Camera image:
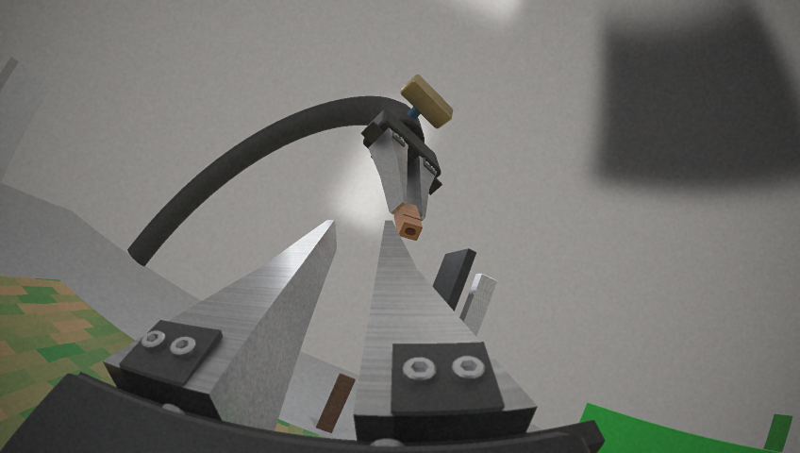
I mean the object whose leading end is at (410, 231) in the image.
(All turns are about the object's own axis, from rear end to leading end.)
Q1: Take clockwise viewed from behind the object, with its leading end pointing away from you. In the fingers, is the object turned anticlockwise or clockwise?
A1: clockwise
